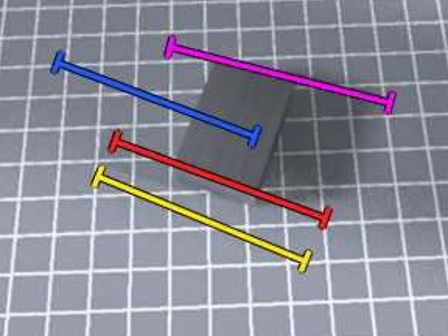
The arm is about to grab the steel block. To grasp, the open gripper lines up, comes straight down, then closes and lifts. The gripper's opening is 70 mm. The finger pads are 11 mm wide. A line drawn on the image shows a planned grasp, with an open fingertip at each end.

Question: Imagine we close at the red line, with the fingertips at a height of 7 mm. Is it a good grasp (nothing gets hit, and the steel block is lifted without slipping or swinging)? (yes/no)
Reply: yes
